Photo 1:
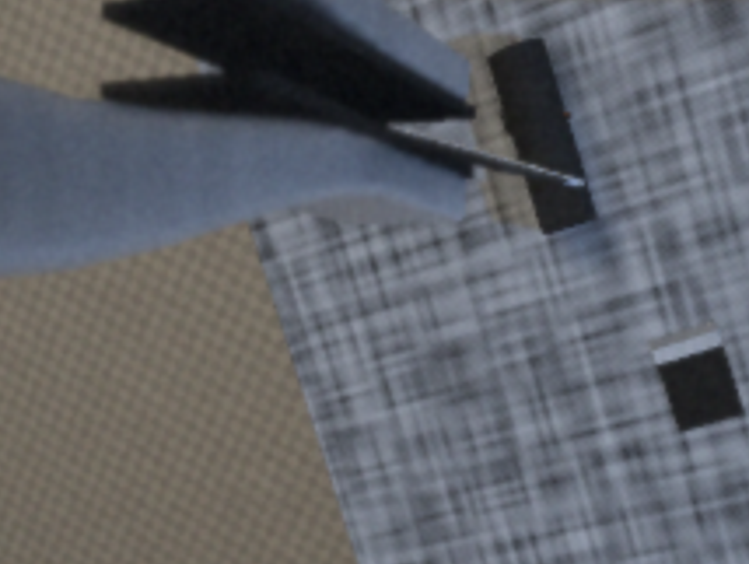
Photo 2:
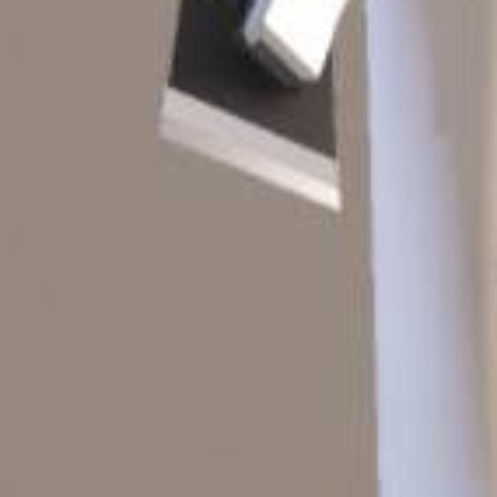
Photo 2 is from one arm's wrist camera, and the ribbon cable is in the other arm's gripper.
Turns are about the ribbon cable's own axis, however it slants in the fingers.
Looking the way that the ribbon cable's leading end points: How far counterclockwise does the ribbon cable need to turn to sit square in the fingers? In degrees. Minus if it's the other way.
16

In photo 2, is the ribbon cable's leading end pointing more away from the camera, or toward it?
toward

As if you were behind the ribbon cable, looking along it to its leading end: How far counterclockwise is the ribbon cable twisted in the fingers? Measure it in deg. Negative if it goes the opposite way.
-16

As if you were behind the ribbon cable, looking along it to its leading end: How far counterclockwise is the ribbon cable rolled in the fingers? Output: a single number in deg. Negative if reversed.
-16

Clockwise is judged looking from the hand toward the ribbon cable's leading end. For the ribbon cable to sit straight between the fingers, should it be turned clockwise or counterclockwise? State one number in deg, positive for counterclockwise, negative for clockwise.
16
